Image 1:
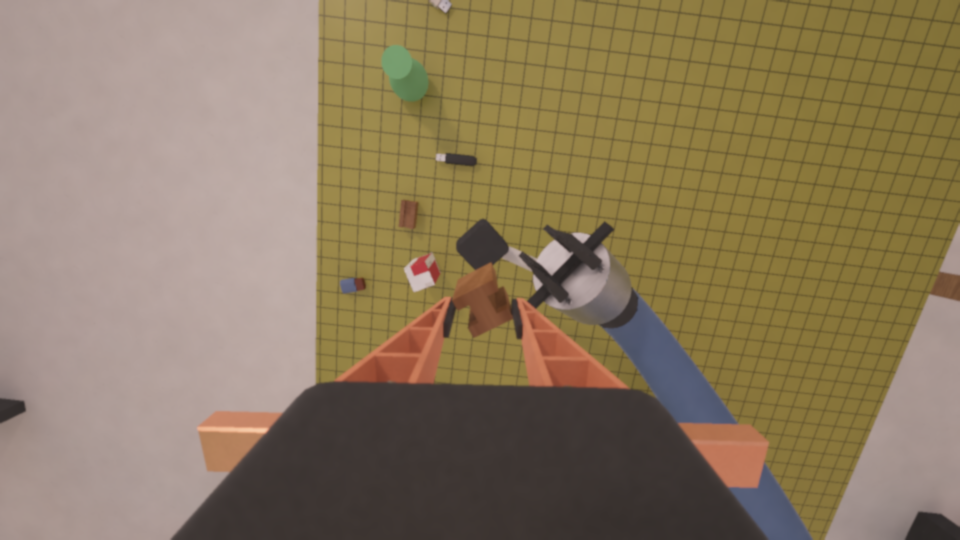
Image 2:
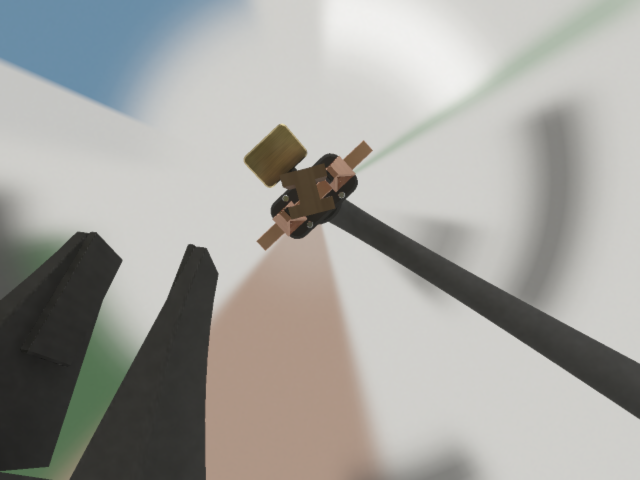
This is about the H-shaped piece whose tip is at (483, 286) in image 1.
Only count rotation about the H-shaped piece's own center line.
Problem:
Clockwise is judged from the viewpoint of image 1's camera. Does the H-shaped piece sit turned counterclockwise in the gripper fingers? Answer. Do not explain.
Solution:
Yes
